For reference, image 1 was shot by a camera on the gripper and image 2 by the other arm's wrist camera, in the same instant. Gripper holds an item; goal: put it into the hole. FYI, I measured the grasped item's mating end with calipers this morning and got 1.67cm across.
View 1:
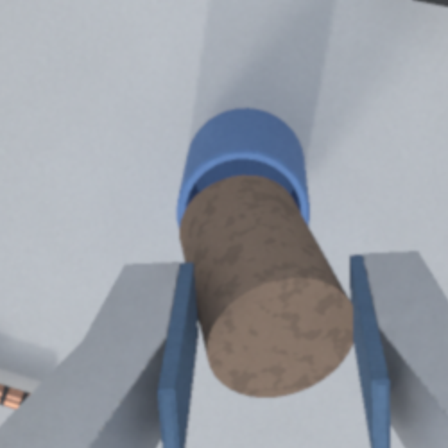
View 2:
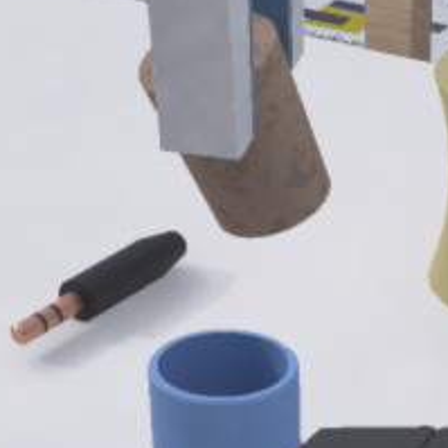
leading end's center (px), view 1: [238, 225]
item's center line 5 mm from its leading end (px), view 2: [259, 168]
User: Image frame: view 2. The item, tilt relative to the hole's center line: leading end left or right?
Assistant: right
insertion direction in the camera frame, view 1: [-0.02, -0.31, 0.95]
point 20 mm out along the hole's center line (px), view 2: [218, 231]
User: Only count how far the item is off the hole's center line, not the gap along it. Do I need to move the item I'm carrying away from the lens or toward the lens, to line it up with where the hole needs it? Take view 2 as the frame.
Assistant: I need to move it away from the lens.
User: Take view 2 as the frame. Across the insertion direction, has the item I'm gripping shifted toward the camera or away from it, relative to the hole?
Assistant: It has shifted toward the camera.
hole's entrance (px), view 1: [243, 214]
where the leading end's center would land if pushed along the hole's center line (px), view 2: [278, 371]
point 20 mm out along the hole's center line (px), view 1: [240, 263]
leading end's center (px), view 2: [273, 199]
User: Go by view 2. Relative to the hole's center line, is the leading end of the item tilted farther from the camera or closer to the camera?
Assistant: farther
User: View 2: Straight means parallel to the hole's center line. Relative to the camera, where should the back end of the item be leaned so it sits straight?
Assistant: Away from the camera
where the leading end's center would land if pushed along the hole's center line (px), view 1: [242, 167]
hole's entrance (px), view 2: [223, 364]
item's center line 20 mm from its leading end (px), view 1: [277, 325]
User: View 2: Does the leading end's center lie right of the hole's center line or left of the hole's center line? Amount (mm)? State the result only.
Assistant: right, 7.2 mm
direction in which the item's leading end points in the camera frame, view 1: [-0.25, -0.55, 0.80]
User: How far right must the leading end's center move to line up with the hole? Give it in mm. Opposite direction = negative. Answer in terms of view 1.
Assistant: 0.6
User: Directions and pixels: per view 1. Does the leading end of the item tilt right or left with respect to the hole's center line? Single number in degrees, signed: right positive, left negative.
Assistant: -14.7
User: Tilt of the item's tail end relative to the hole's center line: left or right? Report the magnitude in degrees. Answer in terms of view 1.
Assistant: right, 14.7°
